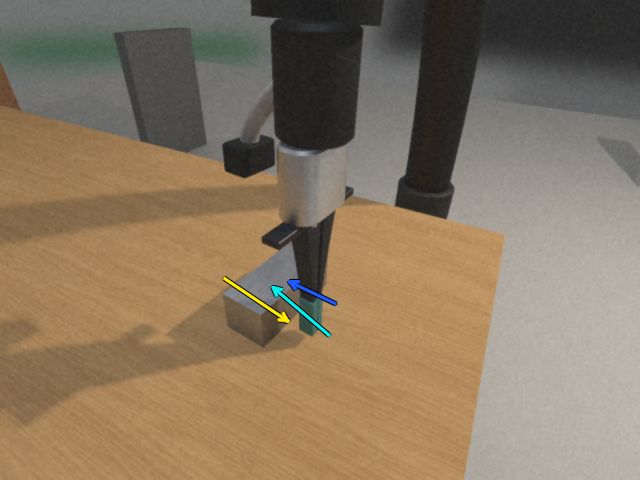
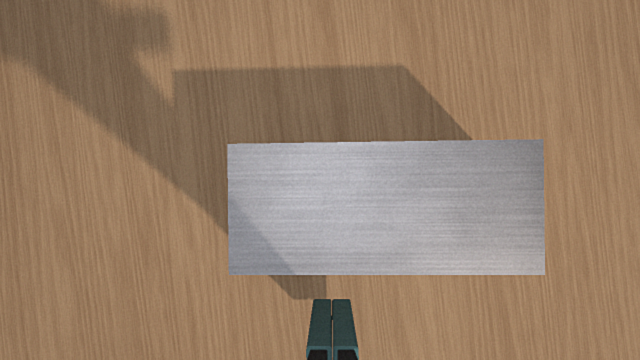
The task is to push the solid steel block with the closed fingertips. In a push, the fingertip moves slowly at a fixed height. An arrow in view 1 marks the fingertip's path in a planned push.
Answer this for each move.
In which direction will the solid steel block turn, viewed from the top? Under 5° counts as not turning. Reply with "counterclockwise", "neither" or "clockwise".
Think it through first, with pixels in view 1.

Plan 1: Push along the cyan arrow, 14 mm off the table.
Center of mass: (279, 288)
Path: (328, 335) to (273, 287)
Looking along the push, its line passes 1 mm right of the center of mass.
That leaves almost no lever to turn it.
Answer: neither
